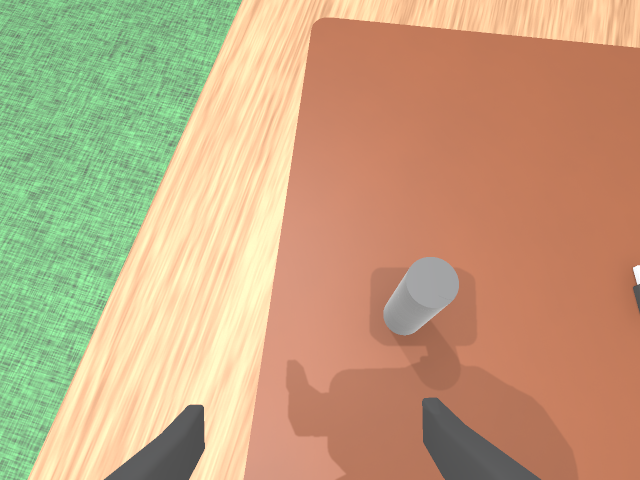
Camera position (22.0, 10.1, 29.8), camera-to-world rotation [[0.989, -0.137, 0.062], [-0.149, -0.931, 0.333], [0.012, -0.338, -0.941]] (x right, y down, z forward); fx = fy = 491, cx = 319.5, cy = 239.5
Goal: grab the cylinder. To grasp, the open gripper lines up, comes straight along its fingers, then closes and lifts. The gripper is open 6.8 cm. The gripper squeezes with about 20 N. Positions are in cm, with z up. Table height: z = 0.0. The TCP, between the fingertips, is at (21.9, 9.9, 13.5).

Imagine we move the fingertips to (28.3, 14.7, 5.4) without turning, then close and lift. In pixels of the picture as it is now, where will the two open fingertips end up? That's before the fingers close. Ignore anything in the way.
(356, 302) and (489, 299)

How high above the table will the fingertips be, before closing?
5.4 cm

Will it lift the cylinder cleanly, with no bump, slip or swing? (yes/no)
yes
